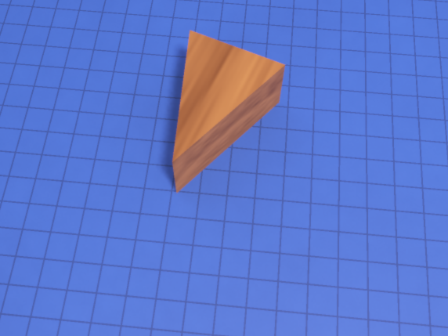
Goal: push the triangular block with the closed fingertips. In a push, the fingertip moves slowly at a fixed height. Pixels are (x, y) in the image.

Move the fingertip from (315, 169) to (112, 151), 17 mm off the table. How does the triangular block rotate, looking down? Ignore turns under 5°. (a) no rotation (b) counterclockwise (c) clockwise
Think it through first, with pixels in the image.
In the image, it goes mostly left.
The center of mass is at (216, 102). Projected to the push's height, it's at (216, 95).
The push's line passes below the center of mass.
Pushing left, below the center of mass, turns it clockwise.
Answer: c
